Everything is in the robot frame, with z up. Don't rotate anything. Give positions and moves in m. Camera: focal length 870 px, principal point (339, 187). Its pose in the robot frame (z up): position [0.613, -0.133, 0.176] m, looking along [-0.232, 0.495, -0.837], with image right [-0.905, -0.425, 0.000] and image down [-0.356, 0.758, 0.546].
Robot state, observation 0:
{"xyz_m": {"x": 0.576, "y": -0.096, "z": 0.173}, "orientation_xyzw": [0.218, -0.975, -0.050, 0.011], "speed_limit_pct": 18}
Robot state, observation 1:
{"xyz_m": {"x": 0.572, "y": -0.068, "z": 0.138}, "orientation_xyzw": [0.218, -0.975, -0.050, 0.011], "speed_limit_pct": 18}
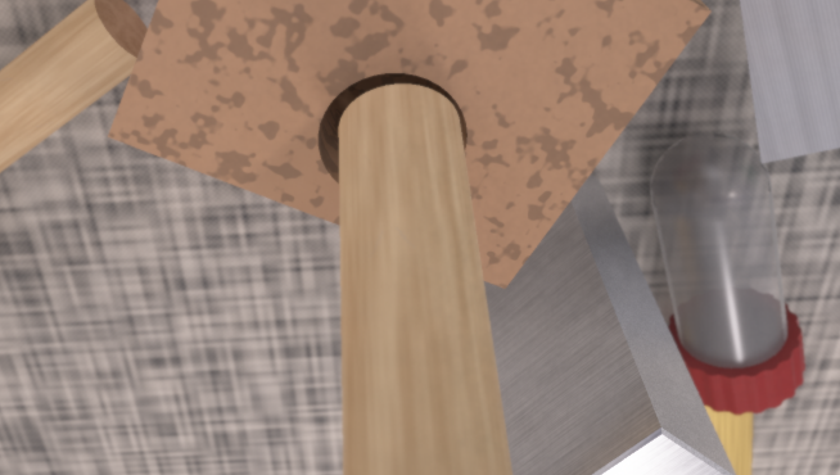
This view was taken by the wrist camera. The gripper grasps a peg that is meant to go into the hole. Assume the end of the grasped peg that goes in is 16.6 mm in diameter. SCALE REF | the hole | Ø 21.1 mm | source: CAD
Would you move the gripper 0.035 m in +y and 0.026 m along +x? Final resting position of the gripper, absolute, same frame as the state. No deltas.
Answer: {"x": 0.598, "y": -0.033, "z": 0.138}
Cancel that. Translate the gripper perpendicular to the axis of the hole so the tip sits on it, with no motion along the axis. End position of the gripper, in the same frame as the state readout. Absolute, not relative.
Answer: {"x": 0.571, "y": -0.065, "z": 0.138}
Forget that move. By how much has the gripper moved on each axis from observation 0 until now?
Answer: {"x": -0.004, "y": 0.028, "z": -0.035}
